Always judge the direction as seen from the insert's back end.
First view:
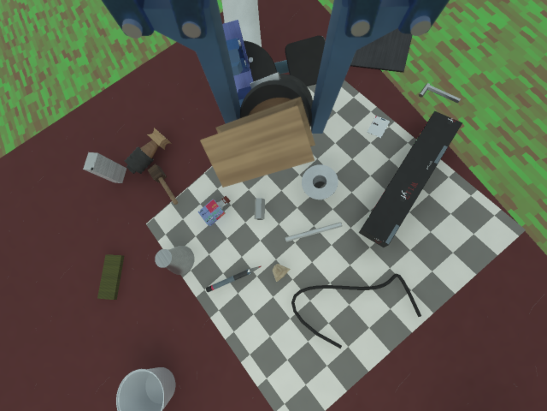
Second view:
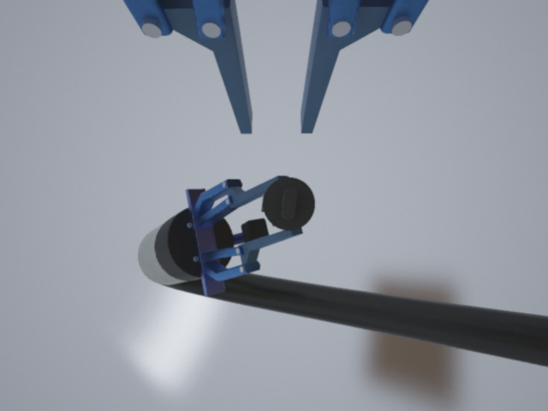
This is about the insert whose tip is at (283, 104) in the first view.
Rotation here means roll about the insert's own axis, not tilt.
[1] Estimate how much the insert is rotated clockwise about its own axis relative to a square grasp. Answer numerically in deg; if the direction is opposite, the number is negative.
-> -20
